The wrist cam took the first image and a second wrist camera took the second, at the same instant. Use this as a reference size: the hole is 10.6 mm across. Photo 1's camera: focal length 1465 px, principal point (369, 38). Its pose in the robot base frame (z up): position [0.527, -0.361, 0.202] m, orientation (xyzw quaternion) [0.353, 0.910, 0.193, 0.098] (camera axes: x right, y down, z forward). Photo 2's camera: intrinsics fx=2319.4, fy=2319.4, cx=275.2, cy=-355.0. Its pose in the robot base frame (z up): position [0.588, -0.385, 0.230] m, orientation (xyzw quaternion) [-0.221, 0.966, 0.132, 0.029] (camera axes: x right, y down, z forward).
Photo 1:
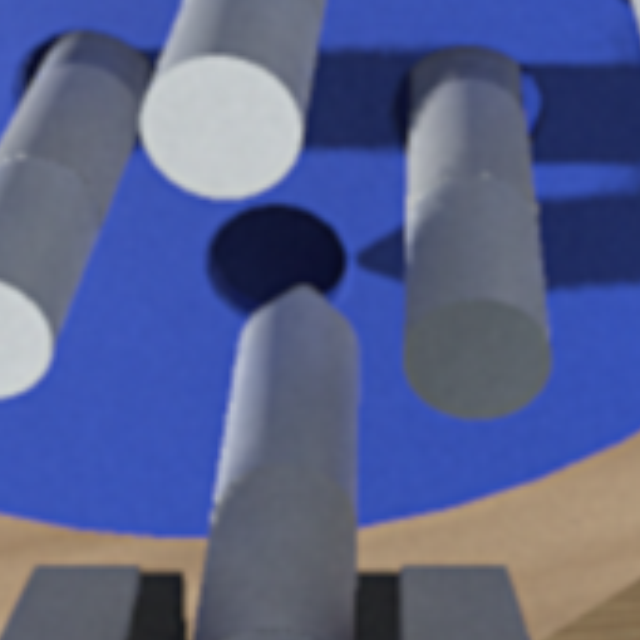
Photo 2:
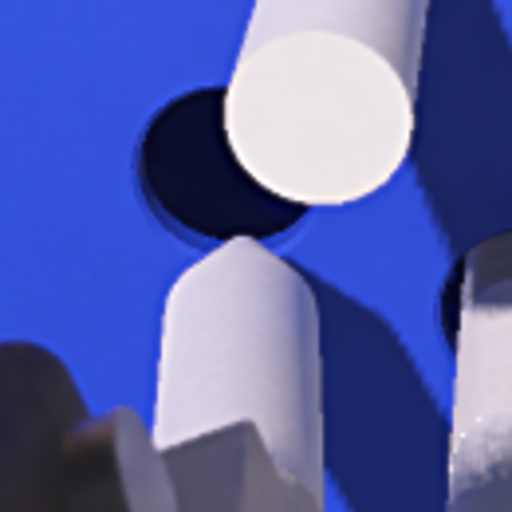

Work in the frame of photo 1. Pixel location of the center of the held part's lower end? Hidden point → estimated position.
(303, 298)
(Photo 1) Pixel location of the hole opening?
(278, 266)
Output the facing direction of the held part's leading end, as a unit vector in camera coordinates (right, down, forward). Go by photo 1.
[0.00, -0.32, 0.95]
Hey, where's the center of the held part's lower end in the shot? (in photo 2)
(243, 252)
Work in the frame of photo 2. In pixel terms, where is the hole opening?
(228, 176)
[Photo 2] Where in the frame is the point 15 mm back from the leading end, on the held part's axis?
(239, 403)
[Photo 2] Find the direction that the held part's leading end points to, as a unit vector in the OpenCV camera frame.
[0.00, -0.24, 0.97]
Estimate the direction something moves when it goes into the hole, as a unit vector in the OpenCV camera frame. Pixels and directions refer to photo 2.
[0.12, -0.24, 0.96]
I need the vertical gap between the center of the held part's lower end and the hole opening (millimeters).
5 mm
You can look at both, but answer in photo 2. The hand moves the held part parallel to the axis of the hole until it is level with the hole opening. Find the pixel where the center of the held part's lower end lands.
(254, 208)
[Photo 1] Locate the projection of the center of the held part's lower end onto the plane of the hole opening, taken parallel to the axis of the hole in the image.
(309, 259)
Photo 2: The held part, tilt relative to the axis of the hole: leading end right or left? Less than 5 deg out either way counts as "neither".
Left
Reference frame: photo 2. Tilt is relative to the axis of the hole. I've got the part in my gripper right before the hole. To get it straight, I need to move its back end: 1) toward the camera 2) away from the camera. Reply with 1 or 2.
2
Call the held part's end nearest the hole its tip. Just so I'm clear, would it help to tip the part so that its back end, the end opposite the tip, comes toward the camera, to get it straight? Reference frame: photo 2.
No
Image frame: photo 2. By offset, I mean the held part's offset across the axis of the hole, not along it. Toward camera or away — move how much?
1 mm toward the camera.
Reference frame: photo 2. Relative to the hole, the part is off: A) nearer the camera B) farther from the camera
B
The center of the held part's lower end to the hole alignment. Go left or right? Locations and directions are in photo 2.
Left
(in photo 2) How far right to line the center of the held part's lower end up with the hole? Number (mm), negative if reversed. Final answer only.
-2
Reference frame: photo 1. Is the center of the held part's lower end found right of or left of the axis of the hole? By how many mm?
Right, 2 mm
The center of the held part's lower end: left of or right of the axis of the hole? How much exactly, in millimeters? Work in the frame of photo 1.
Right, 2 mm
